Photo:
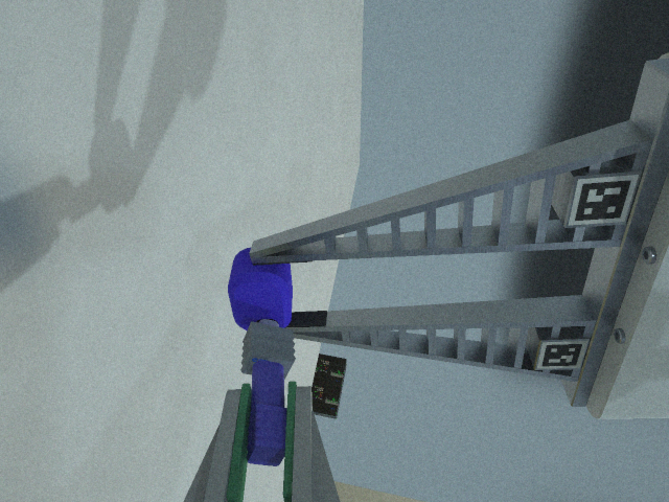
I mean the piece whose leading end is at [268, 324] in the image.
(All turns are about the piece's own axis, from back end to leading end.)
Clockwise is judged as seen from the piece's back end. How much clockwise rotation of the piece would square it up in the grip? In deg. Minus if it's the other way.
-24
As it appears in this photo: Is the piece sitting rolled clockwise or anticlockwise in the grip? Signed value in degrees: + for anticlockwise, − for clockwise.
-24
